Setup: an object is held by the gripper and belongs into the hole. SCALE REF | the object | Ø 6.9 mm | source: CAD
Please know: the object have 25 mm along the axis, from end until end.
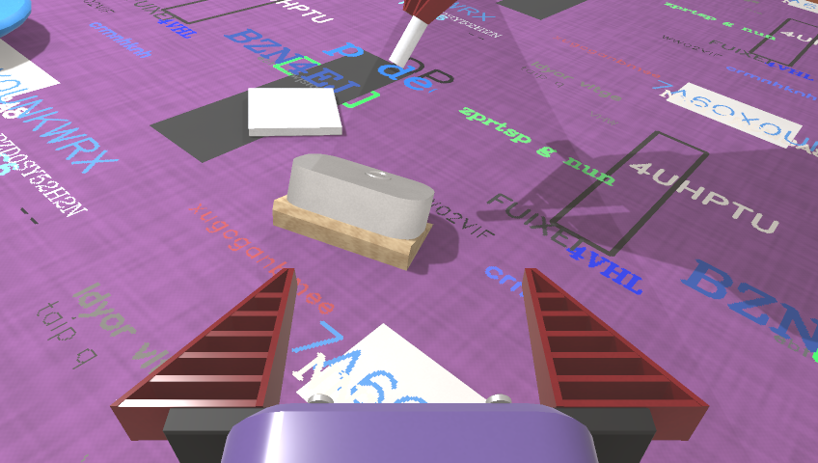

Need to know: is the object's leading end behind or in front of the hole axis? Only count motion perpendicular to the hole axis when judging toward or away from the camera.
in front
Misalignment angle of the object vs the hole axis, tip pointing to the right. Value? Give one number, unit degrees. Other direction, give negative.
-17
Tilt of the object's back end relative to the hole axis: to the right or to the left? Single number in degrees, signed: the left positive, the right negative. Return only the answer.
-17
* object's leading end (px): (396, 63)
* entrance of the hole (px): (378, 173)
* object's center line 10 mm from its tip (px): (408, 42)
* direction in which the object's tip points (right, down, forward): [-0.51, 0.83, 0.24]
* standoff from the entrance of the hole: 48.1 mm
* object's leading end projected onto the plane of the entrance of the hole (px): (371, 174)
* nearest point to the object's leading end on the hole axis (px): (402, 64)
